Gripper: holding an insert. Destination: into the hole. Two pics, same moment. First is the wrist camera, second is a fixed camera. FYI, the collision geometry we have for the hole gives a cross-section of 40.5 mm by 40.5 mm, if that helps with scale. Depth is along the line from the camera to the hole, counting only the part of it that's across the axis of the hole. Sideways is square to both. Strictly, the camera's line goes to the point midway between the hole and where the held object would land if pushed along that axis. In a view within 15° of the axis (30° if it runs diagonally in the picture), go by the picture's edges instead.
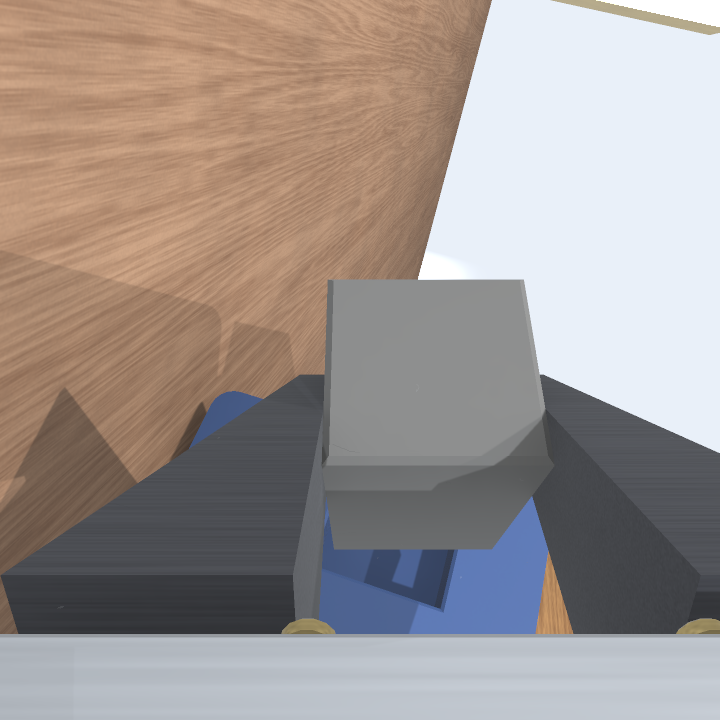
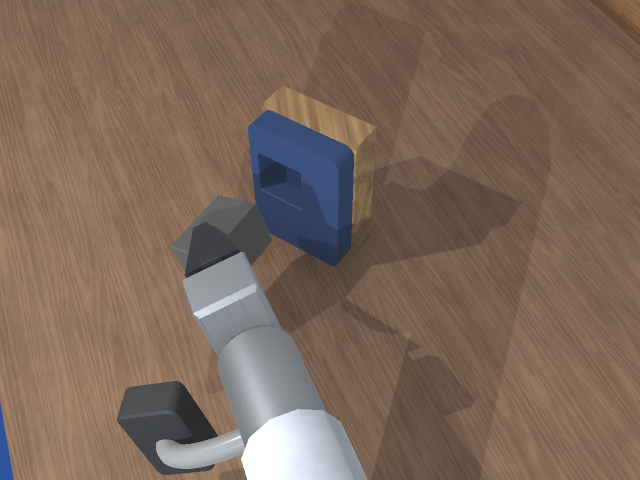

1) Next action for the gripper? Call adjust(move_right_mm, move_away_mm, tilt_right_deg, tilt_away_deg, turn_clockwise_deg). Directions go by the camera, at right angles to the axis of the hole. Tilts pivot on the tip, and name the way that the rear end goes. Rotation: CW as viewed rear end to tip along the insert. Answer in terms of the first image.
adjust(-0.1, 1.1, 2, 2, 18)
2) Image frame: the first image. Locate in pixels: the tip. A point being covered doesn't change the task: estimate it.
(409, 476)
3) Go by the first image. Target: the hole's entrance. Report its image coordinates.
(394, 522)
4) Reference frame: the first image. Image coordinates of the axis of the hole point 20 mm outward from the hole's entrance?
(400, 501)
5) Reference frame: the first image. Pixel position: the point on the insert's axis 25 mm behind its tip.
(417, 436)
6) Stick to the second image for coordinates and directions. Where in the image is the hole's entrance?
(279, 181)
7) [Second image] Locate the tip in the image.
(246, 216)
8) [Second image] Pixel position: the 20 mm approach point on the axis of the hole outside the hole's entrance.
(263, 197)
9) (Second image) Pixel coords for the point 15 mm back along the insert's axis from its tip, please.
(234, 230)
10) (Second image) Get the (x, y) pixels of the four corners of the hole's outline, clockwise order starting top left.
(256, 152), (299, 173), (301, 209), (260, 189)
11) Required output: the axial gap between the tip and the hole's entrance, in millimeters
43
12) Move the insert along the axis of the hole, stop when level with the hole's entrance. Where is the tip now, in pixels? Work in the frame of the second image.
(280, 182)
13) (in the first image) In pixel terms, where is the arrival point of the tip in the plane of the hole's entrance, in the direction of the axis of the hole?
(393, 525)
